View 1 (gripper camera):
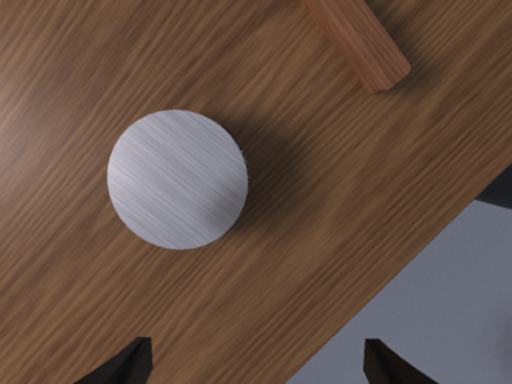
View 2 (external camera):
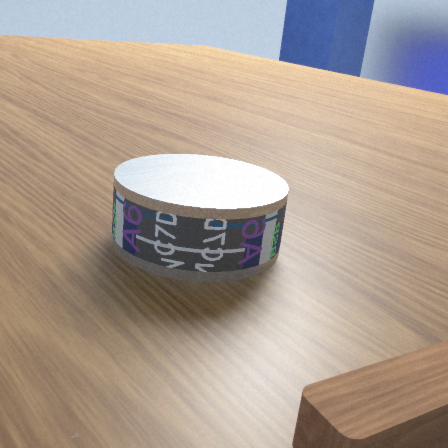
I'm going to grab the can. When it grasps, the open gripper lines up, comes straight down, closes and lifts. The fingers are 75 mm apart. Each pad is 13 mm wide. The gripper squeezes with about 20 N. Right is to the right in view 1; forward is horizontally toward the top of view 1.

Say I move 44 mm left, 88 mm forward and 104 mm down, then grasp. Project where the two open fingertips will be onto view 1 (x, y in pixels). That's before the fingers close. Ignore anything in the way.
[132, 120] and [248, 120]

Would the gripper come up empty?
Yes.
